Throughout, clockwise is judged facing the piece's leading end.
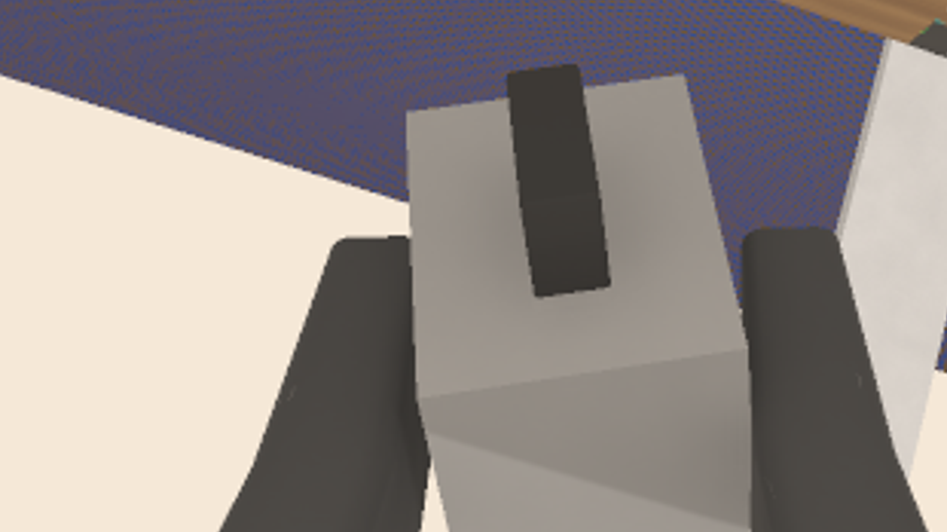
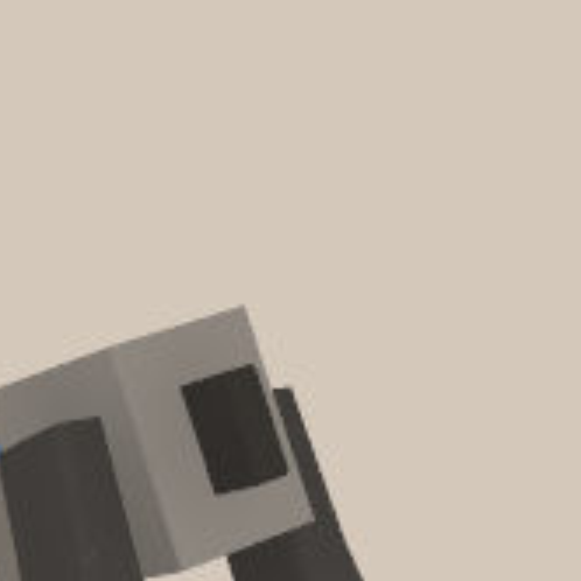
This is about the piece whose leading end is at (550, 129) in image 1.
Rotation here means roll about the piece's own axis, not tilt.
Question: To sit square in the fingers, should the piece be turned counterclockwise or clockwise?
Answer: clockwise
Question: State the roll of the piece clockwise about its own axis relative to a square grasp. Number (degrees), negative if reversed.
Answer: -8
